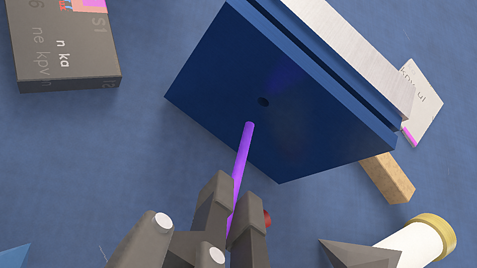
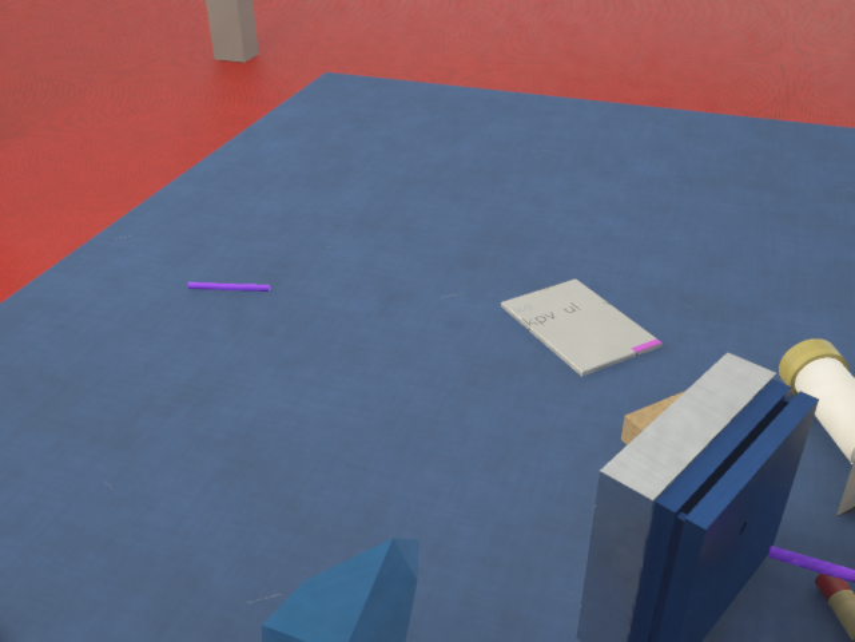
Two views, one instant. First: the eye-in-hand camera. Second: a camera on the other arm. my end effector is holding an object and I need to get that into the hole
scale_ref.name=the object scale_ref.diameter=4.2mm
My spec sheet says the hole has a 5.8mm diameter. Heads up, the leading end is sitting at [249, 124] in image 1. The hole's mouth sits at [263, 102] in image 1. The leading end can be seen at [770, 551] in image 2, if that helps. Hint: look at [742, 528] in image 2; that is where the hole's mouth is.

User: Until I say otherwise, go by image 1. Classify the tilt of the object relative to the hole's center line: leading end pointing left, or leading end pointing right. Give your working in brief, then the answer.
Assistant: Leading end at [249, 124]
30 mm back along its center line: [234, 184]
If it were straight, that would be at [217, 179]
The difference has a component of 16.9 px right
At about 2.56 px/mm, that's 16.9 / 2.56 = 6.6 mm
Its tail end leans asin(6.6 / 30) = 13° that way, so its leading end points left
Answer: Left
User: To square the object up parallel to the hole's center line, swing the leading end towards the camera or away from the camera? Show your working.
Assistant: If it were straight, the object would be seen about 57° from end-on
It's seen about 53° from end-on
Its tail end leans 57 - 53 = 4° towards the camera, so its leading end points away from the camera
Answer: Towards
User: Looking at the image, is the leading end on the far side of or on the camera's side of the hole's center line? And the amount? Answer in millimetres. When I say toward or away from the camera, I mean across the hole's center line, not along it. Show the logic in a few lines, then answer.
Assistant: Image 1: leading end at [249, 124], hole at [263, 102]
Image 2: leading end at [770, 551], hole at [742, 528]
Let g be the gap along the axis, d the offset away from image 1's camera, and s the offset to the right in image 1
s ≈ -0.1 mm
In image 1 it looks 11.4 mm out along the axis: 0.79 g + 0.62 d = 11.4
In image 2 it looks 11.3 mm out along the axis: 0.98 g + 0.17 d + 0.1 s = 11.3
Solving: g = 10.7 mm, d = 4.7 mm
Answer: 4.7 mm to the far side
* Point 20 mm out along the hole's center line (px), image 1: [243, 135]
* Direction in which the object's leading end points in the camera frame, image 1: [0.21, -0.79, 0.57]
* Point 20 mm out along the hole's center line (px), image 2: [797, 558]
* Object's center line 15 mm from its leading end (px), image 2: [815, 565]
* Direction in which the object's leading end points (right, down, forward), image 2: [-0.84, -0.17, 0.52]
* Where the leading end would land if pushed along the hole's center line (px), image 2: [741, 536]
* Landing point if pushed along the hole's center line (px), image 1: [259, 107]
